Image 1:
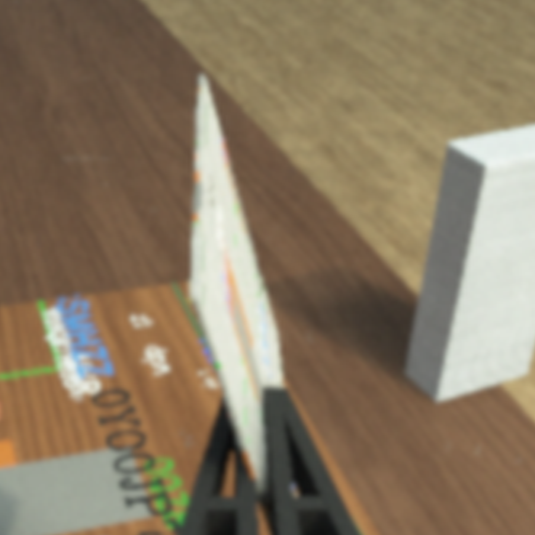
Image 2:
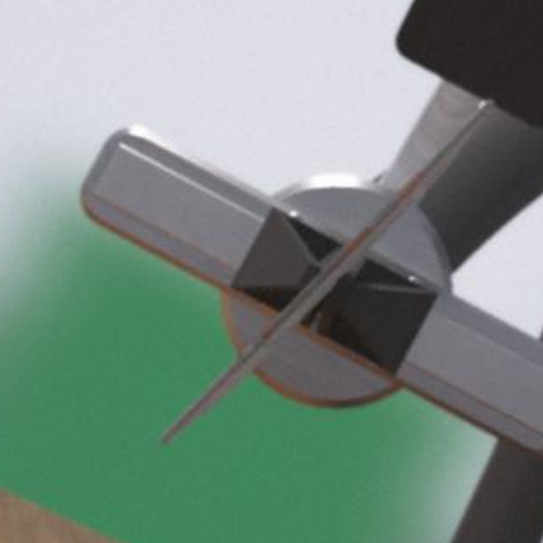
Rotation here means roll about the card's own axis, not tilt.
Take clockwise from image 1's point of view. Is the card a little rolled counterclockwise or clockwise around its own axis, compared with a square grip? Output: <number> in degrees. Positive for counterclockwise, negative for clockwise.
16.0
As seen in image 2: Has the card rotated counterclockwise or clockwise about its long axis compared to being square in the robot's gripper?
clockwise
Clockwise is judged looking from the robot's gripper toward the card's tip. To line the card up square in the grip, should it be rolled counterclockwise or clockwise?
clockwise
